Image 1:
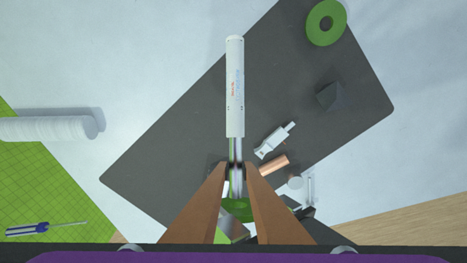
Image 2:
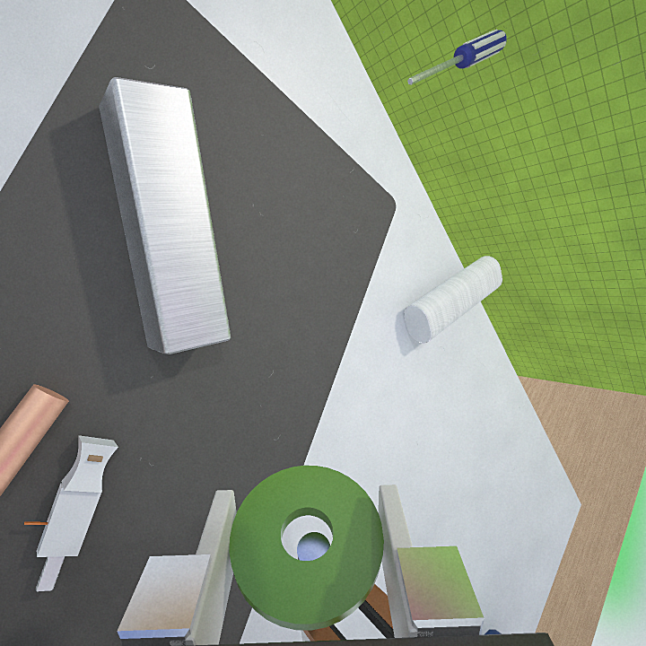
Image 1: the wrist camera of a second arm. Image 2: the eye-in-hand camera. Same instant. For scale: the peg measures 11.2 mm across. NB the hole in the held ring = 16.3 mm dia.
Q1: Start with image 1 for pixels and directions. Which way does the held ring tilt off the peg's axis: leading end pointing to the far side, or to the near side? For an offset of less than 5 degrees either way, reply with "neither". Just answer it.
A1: neither

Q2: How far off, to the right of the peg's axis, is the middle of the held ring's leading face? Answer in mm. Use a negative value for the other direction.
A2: 1.7

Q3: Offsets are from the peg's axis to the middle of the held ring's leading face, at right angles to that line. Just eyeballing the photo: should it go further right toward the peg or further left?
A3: It should go further left.

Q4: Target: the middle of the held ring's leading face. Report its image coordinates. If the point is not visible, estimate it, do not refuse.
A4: [237, 204]

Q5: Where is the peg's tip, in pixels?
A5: [235, 196]

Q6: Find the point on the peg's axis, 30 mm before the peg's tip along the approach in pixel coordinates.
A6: [235, 233]

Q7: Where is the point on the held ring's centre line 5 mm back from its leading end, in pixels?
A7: [237, 210]

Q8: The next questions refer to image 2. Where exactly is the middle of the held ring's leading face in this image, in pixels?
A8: [307, 540]

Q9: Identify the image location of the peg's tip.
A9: [313, 549]

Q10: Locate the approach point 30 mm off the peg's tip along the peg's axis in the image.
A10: [310, 501]

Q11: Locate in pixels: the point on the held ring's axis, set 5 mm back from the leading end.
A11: [307, 533]

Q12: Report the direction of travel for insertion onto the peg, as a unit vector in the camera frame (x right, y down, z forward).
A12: [0.01, 0.79, 0.61]

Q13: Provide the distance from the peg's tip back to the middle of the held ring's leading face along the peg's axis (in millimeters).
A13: 7.0 mm

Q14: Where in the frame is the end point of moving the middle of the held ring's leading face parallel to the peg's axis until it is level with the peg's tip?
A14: [308, 550]

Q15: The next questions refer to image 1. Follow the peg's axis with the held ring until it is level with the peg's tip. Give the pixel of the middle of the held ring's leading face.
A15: [237, 196]
